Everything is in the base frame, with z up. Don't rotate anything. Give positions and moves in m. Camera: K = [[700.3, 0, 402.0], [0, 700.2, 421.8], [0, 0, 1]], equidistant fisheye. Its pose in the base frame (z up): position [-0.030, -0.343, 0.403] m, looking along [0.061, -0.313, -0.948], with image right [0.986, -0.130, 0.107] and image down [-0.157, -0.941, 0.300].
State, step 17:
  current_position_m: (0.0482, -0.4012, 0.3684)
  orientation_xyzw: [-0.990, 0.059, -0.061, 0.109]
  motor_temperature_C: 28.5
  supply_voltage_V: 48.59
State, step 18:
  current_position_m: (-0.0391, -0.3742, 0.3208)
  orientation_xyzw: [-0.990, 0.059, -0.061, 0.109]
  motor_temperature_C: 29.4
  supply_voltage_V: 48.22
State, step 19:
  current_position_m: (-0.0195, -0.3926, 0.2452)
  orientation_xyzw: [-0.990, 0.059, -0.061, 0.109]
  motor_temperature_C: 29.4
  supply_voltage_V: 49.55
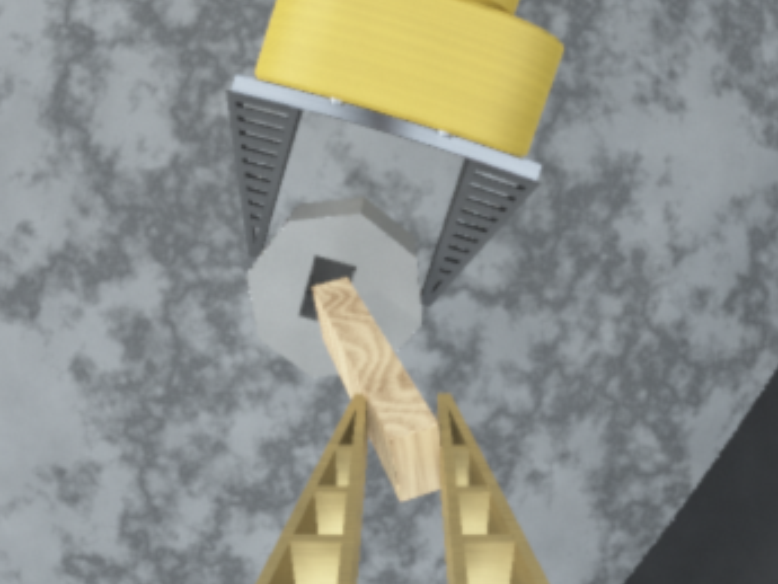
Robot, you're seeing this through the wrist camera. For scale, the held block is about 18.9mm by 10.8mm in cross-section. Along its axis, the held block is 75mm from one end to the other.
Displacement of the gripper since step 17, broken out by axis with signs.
(-0.0677, 0.0086, -0.1232)

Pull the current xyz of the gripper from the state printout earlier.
(-0.0195, -0.3926, 0.2452)
